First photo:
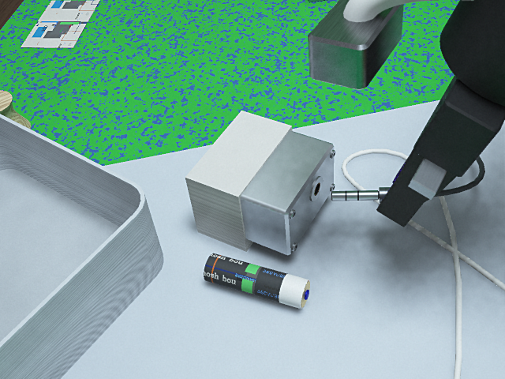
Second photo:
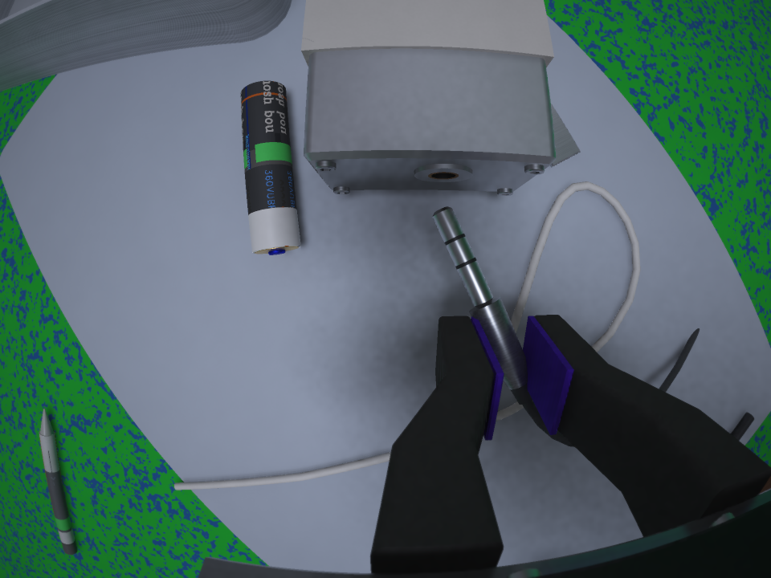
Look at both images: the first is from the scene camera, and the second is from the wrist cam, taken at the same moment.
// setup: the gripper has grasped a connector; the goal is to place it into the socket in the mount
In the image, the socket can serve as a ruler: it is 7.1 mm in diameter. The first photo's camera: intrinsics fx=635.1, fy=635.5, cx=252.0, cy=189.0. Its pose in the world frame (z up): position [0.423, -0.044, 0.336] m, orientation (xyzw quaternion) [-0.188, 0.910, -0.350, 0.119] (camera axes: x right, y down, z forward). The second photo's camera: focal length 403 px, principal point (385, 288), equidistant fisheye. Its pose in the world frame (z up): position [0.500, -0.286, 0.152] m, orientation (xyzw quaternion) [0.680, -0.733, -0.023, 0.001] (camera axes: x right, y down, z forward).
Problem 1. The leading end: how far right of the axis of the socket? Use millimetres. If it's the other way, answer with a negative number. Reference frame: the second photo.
-1
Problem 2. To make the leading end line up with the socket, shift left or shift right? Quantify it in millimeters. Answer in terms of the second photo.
Right, 1 mm
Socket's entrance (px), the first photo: (317, 189)
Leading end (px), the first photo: (330, 196)
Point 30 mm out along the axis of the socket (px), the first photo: (361, 204)
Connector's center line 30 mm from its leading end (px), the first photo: (379, 195)
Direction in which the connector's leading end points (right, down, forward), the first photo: [-0.99, 0.02, 0.14]
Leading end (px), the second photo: (440, 209)
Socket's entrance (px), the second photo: (443, 175)
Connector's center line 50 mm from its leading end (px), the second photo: (510, 365)
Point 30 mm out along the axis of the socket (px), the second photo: (444, 279)
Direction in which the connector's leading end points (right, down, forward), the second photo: [-0.42, -0.91, 0.01]
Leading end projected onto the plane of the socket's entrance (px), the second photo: (440, 176)
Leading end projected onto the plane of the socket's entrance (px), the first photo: (316, 191)
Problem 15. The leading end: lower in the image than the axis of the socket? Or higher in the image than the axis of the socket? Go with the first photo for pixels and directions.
Lower
